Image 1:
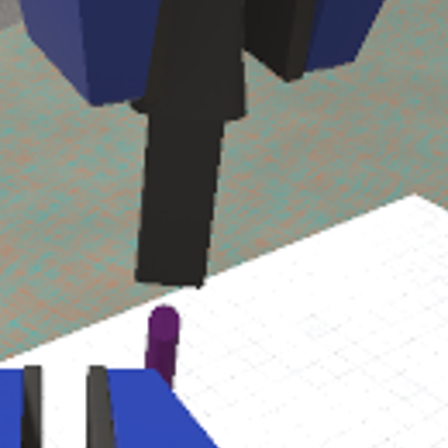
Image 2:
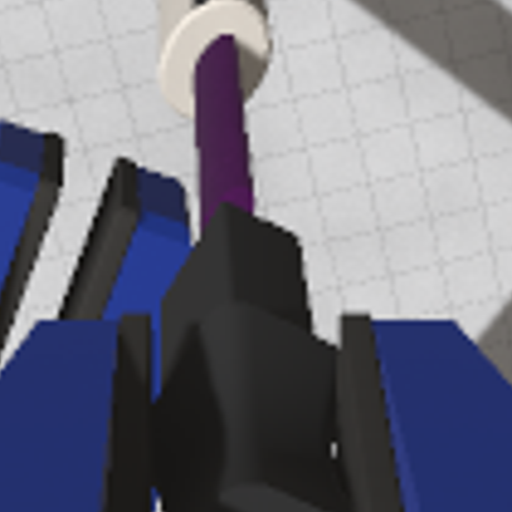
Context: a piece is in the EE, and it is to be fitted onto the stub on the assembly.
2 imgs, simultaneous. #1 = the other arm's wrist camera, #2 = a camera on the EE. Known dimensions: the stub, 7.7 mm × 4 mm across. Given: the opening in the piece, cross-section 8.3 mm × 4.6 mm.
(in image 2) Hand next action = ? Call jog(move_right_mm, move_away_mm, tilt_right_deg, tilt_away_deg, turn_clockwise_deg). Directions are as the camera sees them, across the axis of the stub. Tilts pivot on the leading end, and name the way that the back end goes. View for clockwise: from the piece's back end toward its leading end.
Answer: jog(0.2, -0.2, 0, 0, 0)
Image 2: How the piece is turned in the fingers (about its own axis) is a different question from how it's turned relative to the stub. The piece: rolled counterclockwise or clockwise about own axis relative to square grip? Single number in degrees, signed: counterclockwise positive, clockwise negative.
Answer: -29
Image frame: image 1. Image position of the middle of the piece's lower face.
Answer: (170, 259)
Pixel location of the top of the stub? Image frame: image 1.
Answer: (164, 321)
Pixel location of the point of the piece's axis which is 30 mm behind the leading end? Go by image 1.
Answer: (195, 20)
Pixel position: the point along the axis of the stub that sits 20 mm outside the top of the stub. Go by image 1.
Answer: (179, 180)
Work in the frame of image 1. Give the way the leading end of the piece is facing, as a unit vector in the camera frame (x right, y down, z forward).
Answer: [-0.02, 0.85, 0.53]
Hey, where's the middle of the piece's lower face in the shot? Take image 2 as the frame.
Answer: (230, 269)
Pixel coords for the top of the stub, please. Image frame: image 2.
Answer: (227, 220)
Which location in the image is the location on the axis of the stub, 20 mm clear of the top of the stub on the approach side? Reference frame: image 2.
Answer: (236, 328)
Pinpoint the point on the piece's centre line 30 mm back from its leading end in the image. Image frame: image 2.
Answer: (245, 463)
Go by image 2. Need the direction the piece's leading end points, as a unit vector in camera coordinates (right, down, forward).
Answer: [-0.02, -0.39, 0.92]
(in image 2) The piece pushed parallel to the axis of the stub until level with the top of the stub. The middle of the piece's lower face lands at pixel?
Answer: (226, 222)
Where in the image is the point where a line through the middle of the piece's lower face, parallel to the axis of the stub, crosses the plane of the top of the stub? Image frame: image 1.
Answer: (164, 322)
